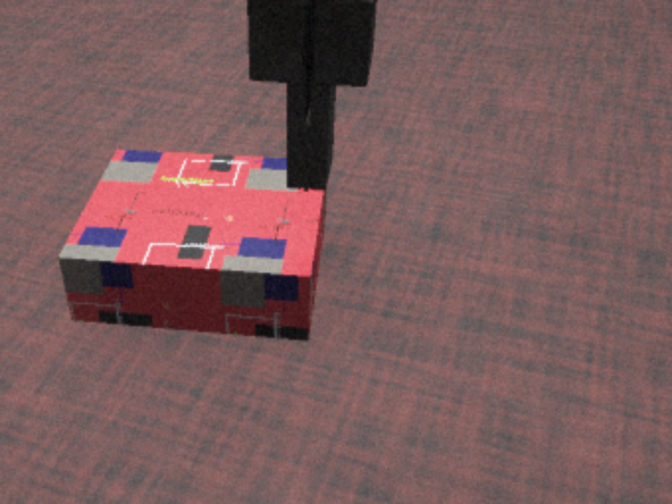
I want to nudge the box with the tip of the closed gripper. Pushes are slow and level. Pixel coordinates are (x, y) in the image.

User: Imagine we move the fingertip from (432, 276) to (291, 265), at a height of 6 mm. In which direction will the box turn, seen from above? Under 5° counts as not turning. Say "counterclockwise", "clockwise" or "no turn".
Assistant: no turn
